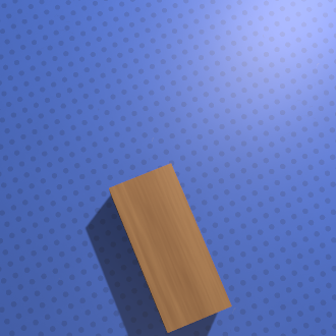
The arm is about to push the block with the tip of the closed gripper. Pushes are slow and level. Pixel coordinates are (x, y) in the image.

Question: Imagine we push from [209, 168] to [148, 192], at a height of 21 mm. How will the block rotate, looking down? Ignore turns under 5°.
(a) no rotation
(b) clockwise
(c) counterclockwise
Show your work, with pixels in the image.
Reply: In the image, it goes mostly left.
The center of mass is at [167, 247].
The push's line passes above the center of mass.
Pushing left, above the center of mass, turns it counterclockwise.
Answer: c
